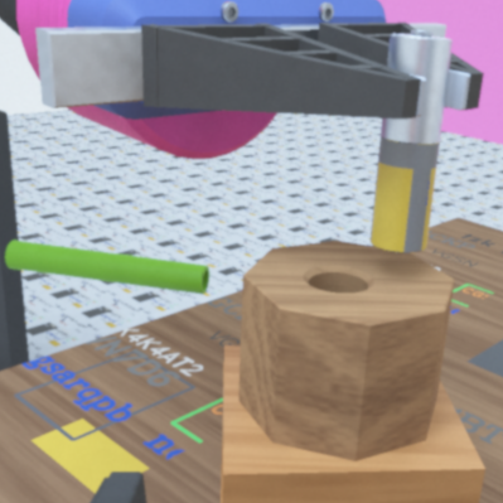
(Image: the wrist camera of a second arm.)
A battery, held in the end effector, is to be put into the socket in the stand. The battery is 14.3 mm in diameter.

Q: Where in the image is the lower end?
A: (398,245)

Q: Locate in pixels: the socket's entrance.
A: (338,278)

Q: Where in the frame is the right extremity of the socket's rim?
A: (368,282)

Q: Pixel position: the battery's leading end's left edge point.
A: (369,242)

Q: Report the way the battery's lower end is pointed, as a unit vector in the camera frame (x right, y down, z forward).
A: [-0.08, 0.94, 0.33]

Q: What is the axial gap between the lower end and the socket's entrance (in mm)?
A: 7.5 mm

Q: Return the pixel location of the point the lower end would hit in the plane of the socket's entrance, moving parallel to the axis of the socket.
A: (394,272)

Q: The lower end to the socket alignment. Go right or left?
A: left

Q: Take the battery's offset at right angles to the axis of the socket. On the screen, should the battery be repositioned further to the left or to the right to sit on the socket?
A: It should be repositioned further to the left.

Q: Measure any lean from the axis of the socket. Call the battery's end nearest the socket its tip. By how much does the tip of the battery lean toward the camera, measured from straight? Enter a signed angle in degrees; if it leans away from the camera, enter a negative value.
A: 3°

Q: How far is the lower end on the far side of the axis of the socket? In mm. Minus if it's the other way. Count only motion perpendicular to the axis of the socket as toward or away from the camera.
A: 7.8

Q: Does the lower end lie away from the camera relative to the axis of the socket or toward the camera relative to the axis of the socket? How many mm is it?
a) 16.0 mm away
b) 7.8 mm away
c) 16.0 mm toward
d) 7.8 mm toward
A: b

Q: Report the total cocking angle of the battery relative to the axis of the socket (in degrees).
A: 3 degrees
